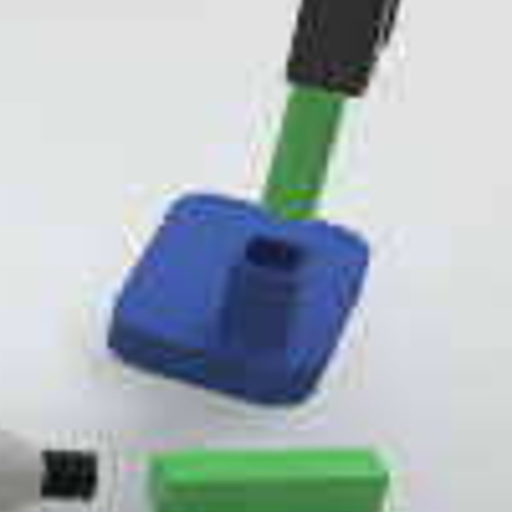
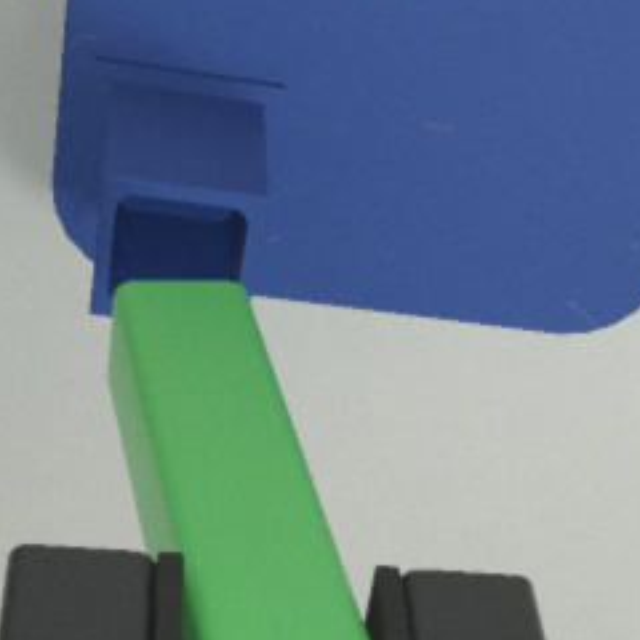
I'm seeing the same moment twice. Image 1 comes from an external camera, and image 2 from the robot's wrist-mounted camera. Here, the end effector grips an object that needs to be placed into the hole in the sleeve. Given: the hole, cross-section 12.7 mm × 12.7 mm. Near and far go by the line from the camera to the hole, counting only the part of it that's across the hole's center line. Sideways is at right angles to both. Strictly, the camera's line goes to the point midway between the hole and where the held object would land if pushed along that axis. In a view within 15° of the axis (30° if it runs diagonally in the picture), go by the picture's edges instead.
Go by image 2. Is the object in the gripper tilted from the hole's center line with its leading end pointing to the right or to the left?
left
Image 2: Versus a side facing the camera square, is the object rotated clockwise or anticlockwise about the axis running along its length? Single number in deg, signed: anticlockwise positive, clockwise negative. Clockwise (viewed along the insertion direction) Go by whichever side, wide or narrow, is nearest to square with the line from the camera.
-18
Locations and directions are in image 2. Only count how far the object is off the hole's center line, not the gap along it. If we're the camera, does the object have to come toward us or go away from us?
toward us
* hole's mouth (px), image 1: [273, 254]
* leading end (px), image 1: [287, 211]
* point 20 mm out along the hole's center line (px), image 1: [290, 182]
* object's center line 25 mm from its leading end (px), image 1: [314, 112]
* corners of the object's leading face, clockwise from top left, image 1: [268, 198], [315, 209], [307, 224], [260, 212]
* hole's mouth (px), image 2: [176, 258]
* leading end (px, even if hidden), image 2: [175, 333]
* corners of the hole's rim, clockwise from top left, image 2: [117, 192], [250, 210], [232, 321], [105, 305]
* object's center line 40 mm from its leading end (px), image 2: [260, 630]
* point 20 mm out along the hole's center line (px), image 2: [172, 372]
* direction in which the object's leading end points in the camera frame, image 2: [-0.27, -0.62, 0.73]
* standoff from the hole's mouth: 12 mm
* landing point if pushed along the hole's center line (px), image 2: [178, 266]
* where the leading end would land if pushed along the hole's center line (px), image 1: [277, 254]
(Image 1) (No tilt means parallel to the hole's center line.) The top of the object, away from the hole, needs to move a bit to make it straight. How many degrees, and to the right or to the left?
2° to the left
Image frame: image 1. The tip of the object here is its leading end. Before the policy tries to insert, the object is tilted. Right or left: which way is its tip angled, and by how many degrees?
Left, 2 degrees
